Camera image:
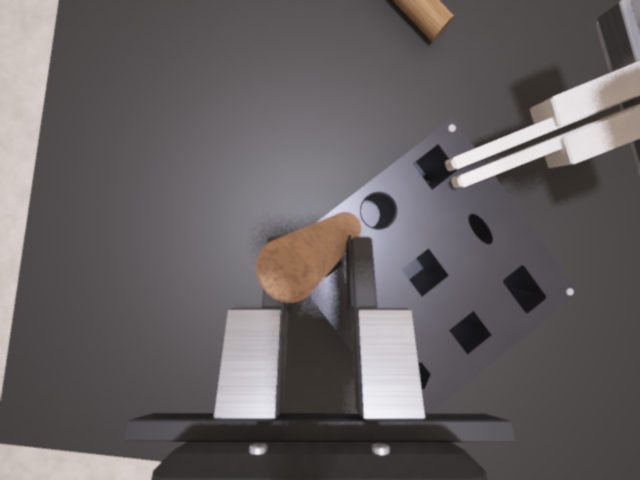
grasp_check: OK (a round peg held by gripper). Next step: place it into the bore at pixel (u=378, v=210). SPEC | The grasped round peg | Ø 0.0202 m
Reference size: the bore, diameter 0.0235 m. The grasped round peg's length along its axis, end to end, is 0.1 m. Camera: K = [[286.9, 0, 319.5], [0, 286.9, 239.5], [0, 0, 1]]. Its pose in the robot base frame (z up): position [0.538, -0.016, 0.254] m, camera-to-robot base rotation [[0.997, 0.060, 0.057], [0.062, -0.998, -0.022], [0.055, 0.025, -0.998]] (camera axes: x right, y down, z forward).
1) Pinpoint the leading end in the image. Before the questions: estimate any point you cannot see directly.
(345, 227)

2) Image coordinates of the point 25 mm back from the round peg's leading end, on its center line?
(337, 233)

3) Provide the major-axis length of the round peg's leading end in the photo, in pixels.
26

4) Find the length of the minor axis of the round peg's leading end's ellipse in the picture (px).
25

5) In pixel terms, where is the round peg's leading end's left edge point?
(333, 227)

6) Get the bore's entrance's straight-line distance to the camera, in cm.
19.8 cm

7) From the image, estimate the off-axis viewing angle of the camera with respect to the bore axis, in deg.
15

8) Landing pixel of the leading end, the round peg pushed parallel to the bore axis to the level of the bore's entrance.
(343, 227)

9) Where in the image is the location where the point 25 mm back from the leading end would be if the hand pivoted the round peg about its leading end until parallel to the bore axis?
(352, 226)

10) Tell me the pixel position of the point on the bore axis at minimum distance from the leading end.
(383, 209)

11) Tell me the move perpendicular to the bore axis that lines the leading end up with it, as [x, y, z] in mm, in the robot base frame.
[23.3, 13.1, 0.0]

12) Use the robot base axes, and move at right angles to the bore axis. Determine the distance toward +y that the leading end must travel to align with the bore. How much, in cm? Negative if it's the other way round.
1.31

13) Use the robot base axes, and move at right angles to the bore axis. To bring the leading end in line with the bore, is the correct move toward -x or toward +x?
+x

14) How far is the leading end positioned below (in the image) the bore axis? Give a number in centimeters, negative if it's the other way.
1.16

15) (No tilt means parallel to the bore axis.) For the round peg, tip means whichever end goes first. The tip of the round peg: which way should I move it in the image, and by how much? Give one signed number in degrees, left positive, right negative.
19°

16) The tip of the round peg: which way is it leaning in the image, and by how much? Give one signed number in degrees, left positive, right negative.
-19°

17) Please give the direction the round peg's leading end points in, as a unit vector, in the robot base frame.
[0.31, 0.17, -0.93]

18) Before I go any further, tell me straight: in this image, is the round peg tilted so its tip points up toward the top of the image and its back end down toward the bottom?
Yes

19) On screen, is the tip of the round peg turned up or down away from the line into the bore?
up
